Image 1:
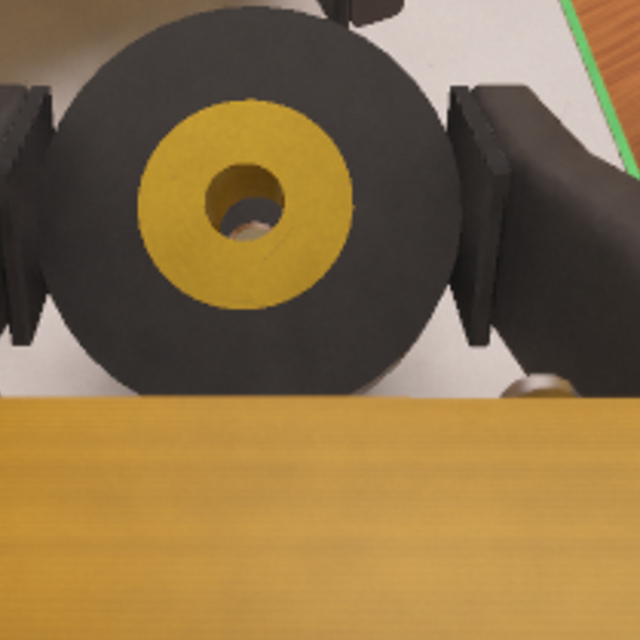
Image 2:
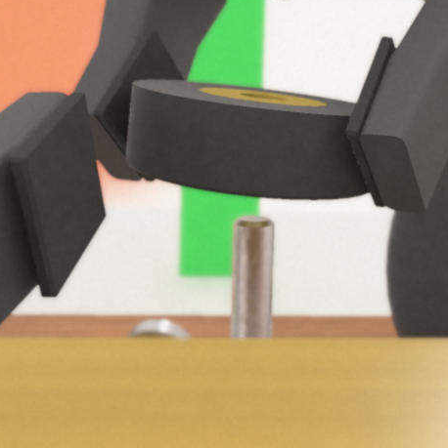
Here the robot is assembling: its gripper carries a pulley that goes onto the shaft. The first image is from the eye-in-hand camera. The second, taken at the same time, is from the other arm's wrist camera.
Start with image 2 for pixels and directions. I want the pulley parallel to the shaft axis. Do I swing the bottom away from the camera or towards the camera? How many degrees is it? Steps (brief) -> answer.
If it were straight, the pulley would be seen about 82° from end-on
It's seen about 80° from end-on
Its upper end leans 82 - 80 = 2° towards the camera, so its bottom points away from the camera
Answer: towards, 2°
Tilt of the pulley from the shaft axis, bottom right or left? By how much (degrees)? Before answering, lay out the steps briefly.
Bottom at (254, 173)
10 mm back along its center line: (261, 117)
If it were straight, that would be at (256, 117)
The difference has a component of 4.6 px right
At about 5.77 px/mm, that's 4.6 / 5.77 = 0.8 mm
Its upper end leans asin(0.8 / 10) = 5° that way, so its bottom points left
Answer: left, 5°
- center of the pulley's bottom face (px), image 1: (255, 231)
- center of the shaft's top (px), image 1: (255, 249)
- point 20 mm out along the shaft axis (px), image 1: (256, 209)
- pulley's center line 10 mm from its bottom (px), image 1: (247, 210)
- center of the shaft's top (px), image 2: (254, 218)
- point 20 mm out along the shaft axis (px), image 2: (257, 106)
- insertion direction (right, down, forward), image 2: [-0.05, 0.99, 0.11]
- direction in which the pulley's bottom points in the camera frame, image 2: [-0.13, 0.98, 0.13]
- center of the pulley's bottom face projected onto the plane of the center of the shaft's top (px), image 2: (253, 218)
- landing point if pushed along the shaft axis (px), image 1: (254, 246)
